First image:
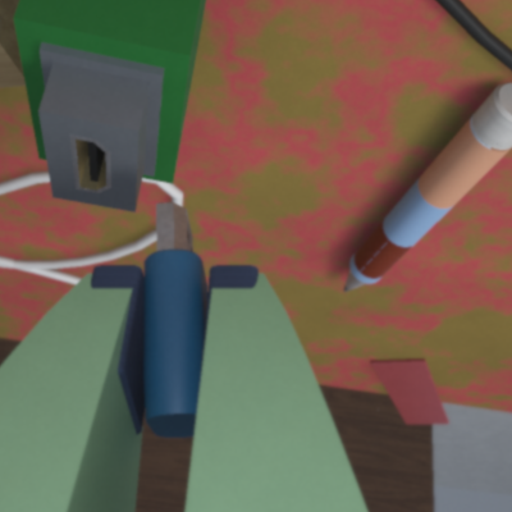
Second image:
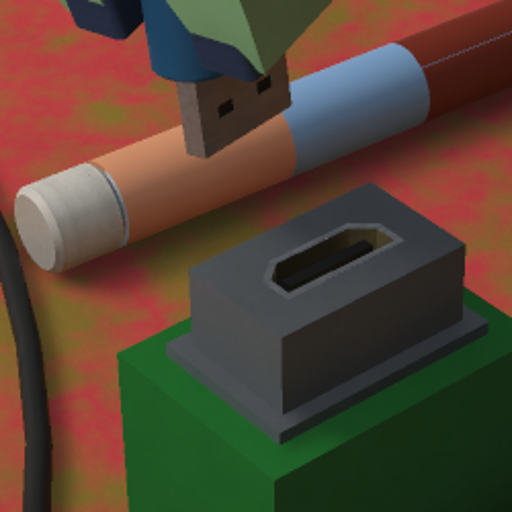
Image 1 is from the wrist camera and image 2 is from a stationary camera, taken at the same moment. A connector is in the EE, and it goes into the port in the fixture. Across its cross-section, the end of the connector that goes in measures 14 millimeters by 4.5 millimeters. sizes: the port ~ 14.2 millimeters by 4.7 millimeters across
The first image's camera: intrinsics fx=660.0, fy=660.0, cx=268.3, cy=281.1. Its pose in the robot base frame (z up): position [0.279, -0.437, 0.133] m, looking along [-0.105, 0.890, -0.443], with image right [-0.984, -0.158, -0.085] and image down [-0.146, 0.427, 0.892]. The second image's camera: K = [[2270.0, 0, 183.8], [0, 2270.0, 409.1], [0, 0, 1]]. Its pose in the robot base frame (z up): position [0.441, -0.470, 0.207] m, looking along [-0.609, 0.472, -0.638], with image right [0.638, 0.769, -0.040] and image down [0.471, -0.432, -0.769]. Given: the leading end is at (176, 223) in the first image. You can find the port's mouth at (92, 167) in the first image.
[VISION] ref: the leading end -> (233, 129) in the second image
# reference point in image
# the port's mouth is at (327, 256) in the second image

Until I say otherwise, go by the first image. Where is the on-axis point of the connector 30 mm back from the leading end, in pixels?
(179, 398)
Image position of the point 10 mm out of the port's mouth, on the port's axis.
(79, 217)
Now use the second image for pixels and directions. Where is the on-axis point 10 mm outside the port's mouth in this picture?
(327, 175)
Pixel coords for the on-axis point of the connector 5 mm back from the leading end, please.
(227, 86)
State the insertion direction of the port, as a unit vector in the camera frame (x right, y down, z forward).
[0.04, 0.77, 0.64]
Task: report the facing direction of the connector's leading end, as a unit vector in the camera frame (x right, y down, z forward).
[0.14, 0.84, 0.53]
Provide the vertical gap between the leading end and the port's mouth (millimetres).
8 mm
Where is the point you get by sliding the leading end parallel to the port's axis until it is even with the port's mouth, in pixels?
(235, 191)
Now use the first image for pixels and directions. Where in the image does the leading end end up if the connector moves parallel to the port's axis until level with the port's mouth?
(182, 184)
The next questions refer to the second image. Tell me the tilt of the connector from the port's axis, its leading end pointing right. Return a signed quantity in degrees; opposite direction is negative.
6
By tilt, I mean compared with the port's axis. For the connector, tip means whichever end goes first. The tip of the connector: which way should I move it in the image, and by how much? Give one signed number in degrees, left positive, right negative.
6°
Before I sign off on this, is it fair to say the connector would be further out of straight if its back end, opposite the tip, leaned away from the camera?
Yes
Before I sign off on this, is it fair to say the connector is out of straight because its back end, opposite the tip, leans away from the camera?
Yes
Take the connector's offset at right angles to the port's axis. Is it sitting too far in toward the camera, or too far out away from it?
Too far out away from it
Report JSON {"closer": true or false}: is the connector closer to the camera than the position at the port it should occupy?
{"closer": false}
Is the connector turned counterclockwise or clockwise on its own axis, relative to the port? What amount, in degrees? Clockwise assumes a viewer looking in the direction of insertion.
Counterclockwise, 12 degrees
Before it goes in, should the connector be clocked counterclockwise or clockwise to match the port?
clockwise
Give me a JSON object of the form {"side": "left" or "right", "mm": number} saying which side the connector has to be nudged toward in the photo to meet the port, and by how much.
{"side": "right", "mm": 10}
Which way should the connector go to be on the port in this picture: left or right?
right
